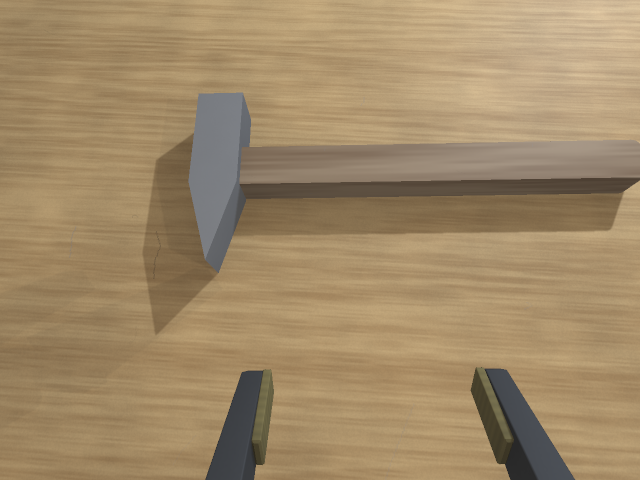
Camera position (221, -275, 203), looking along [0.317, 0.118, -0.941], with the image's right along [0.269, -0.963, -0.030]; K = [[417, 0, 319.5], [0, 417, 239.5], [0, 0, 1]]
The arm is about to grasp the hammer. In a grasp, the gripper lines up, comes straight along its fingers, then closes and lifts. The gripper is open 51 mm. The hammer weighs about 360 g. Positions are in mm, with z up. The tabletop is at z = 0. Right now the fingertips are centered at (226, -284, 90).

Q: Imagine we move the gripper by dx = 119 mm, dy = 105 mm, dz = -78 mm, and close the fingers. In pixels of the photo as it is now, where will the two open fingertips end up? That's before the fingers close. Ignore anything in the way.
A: (177, 110) and (269, 107)

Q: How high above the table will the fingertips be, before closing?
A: 13 mm

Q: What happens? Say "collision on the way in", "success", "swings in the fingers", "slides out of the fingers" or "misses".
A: success
